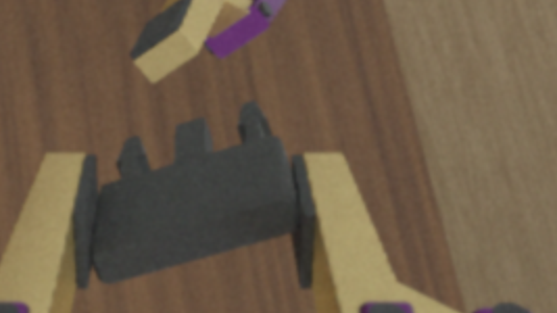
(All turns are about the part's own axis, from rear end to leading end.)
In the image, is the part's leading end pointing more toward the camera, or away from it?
away

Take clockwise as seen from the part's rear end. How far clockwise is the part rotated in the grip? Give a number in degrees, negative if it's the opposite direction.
-18

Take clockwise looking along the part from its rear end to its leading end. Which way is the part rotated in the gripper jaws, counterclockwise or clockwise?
counterclockwise
